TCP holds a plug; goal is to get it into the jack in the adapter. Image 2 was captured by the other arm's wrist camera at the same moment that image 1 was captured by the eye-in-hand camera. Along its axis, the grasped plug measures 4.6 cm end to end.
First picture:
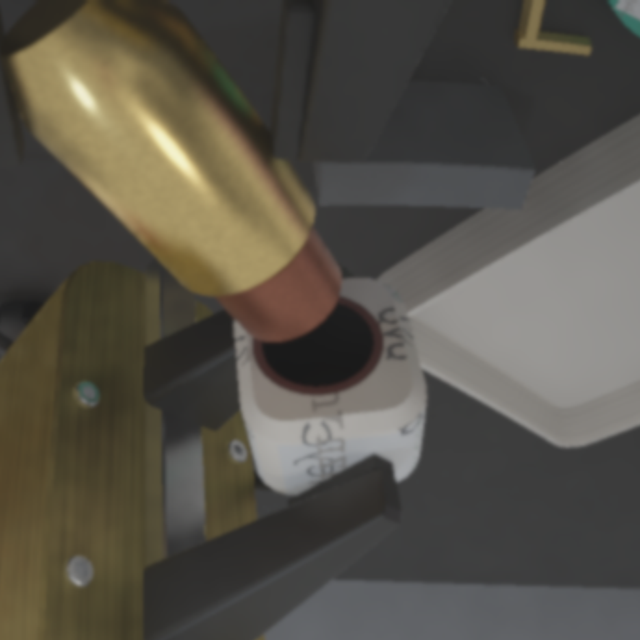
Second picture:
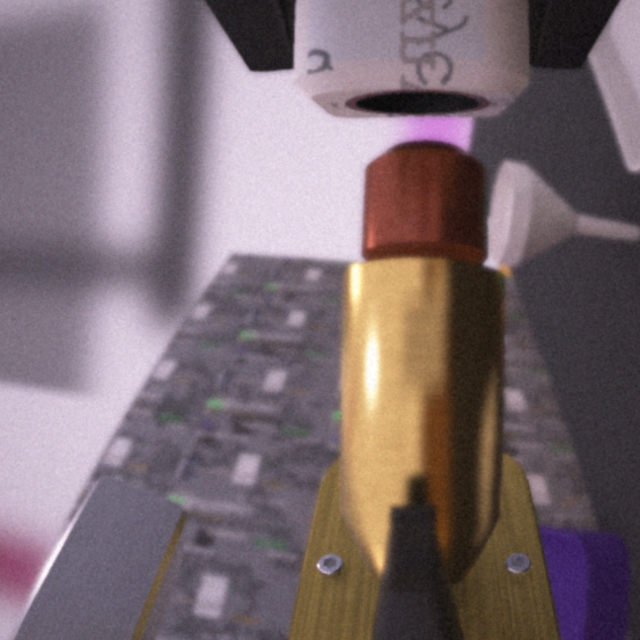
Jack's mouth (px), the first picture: [317, 341]
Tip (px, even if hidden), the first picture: [295, 303]
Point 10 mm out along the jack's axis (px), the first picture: [311, 289]
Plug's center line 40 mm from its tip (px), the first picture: [96, 60]
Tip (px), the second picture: [426, 157]
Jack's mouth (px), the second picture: [417, 103]
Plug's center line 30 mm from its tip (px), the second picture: [422, 424]
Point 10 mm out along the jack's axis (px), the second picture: [417, 185]
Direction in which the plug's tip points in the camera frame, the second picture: [0.02, -1.00, 0.05]
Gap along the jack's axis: 7 mm
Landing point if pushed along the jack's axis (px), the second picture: [426, 100]
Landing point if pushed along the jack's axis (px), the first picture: [300, 337]

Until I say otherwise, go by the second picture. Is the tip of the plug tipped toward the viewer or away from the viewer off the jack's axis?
Away

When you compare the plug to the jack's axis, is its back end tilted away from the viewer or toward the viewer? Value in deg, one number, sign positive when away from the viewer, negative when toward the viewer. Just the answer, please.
-19

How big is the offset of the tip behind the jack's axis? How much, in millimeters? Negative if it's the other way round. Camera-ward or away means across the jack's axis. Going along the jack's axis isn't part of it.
-2

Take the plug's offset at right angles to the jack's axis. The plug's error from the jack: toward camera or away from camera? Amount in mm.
Toward camera, 2 mm.

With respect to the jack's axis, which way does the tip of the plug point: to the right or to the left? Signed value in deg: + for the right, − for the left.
+1

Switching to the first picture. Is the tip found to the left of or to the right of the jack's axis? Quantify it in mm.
Left, 2 mm

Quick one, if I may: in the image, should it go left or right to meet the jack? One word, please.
right
